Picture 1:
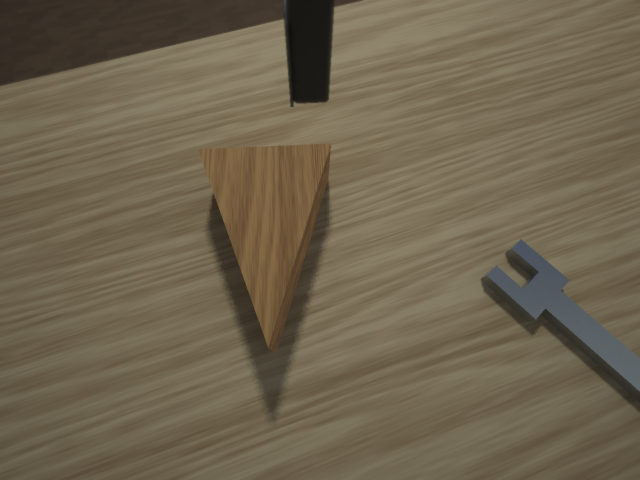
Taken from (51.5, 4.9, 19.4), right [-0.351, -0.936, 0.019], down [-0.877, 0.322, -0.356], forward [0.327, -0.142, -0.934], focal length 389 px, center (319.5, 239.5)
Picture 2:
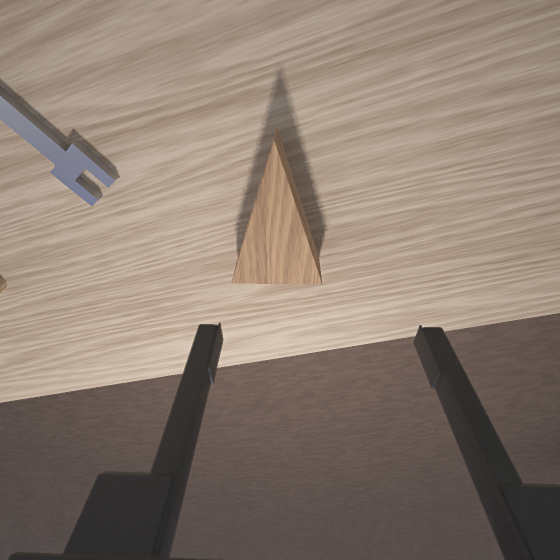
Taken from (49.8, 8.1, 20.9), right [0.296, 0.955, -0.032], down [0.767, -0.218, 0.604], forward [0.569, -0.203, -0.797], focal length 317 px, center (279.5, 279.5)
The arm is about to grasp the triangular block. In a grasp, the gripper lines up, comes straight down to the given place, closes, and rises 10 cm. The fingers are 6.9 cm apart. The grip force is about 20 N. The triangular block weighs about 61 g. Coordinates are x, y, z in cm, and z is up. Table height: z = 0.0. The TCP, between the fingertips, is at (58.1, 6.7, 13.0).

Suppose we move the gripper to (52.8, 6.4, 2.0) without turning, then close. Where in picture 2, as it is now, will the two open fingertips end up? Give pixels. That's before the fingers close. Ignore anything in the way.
(213, 117) and (341, 116)

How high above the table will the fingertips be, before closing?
2.0 cm

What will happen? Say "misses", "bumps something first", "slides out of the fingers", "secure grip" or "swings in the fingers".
misses
